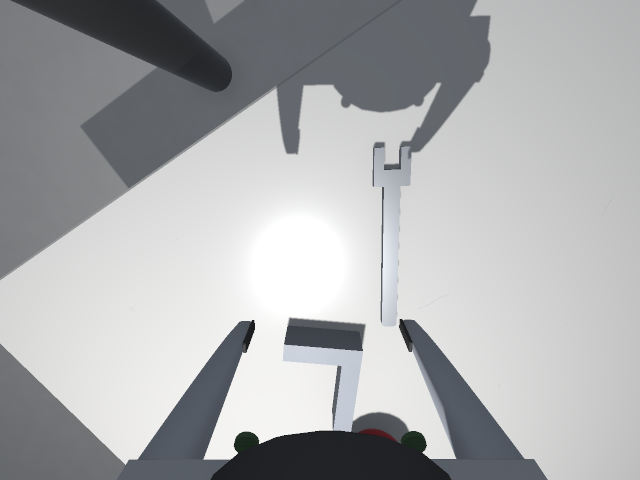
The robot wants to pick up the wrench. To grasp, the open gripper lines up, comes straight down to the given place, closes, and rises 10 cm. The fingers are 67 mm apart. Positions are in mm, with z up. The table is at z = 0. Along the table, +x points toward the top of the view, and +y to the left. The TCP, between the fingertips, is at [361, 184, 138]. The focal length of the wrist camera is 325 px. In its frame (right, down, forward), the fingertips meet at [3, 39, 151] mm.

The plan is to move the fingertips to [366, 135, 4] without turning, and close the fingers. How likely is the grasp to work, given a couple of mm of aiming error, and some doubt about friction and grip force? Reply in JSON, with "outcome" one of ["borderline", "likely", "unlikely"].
{"outcome": "likely"}

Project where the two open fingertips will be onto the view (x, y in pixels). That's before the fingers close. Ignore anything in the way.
[343, 235] and [421, 234]

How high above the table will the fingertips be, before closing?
4 mm
